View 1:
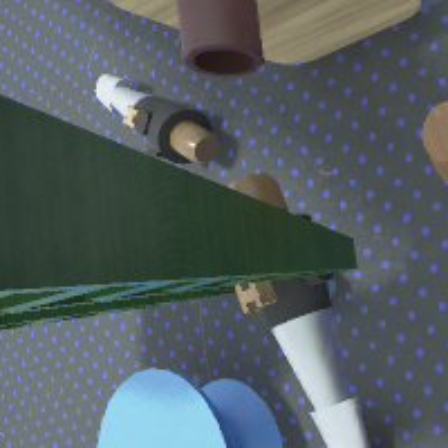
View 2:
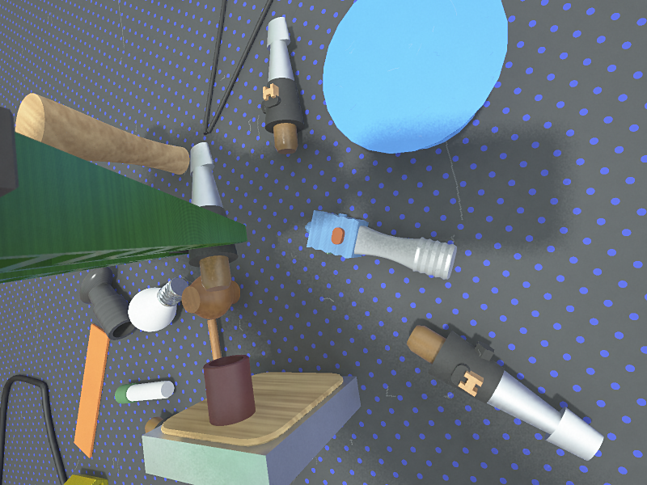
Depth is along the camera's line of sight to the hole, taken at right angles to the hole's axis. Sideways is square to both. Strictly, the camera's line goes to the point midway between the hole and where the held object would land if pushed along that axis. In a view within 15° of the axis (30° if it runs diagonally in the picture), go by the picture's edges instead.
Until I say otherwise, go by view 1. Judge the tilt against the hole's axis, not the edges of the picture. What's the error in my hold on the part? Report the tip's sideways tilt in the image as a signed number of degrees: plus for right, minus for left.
-13°

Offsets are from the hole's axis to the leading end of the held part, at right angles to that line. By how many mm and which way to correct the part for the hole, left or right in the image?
2.5 mm left

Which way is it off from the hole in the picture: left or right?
Right

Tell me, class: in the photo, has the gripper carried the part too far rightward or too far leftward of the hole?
It has carried it too far rightward.
